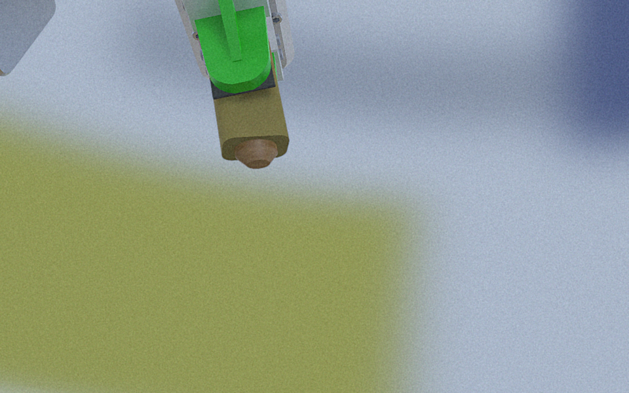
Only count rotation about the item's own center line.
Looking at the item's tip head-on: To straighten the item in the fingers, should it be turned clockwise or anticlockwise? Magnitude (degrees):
15.3° anticlockwise
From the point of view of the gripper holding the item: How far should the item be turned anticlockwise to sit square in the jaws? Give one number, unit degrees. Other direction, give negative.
-15.3
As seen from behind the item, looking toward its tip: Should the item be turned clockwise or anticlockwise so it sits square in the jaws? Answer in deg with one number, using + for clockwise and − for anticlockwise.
+15.3
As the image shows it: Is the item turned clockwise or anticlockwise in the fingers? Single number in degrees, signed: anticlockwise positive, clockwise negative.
-15.3
